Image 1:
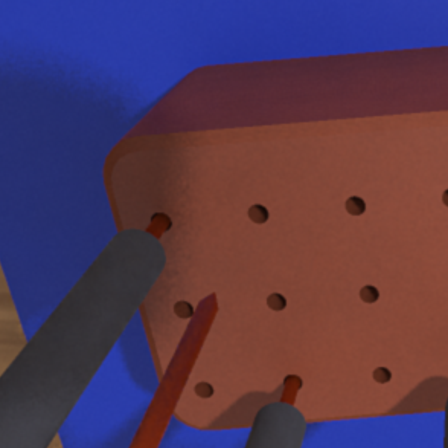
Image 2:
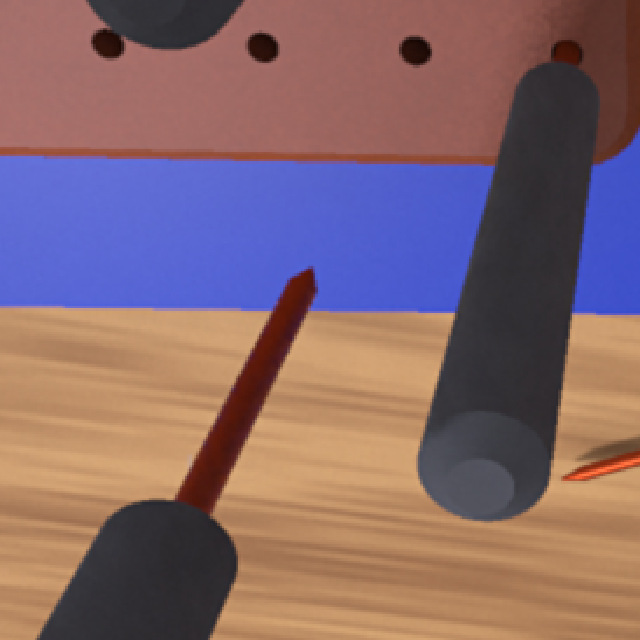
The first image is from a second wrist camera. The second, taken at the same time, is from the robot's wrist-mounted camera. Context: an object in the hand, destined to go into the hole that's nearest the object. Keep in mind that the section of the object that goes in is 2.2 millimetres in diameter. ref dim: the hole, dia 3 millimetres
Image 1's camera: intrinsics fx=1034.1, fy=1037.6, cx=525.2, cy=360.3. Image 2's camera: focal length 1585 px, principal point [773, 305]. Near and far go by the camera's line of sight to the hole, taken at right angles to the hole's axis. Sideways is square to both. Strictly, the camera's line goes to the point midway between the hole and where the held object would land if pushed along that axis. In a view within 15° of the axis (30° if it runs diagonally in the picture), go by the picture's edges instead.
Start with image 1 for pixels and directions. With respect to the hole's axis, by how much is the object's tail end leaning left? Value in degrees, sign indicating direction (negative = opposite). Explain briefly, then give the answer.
Tip at [214, 293]
20 mm back along its center line: [170, 389]
If it were straight, that would be at [167, 383]
The difference has a component of 4.8 px right
At about 11.08 px/mm, that's 4.8 / 11.08 = 0.4 mm
Its tail end leans asin(0.4 / 20) = 1° that way, so its tip points left
Answer: -1
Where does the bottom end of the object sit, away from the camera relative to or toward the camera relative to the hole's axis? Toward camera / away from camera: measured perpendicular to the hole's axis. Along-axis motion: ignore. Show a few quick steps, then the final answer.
Image 1: tip at [214, 293], hole at [258, 214]
Image 2: tip at [311, 268], hole at [415, 51]
Let g be the gap along the axis, d the offset away from image 1's camera, and s the offset to the right in image 1
s ≈ -0.4 mm
In image 1 it looks 10.1 mm out along the axis: 0.4 g + 0.92 d = 10.1
In image 2 it looks 17.8 mm out along the axis: 0.37 g - 0.92 d - 0.16 s = 17.8
Solving: g = 36.2 mm, d = -4.7 mm
Answer: toward
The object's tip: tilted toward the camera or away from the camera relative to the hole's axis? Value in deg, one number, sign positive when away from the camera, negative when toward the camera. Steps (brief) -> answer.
If it were straight, the object would be seen about 28° from end-on
It's seen about 30° from end-on
Its tail end leans 30 - 28 = 2° away from the camera, so its tip points toward the camera
Answer: -2
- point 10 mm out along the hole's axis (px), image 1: [244, 240]
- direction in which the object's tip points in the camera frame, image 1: [-0.05, -0.51, 0.86]
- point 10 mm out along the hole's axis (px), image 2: [398, 90]
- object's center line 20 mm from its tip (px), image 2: [243, 405]
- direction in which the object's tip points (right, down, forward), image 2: [-0.04, -0.45, 0.89]
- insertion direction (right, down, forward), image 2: [-0.05, -0.48, 0.88]
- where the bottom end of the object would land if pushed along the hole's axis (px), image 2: [392, 91]
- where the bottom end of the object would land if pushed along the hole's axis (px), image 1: [270, 185]
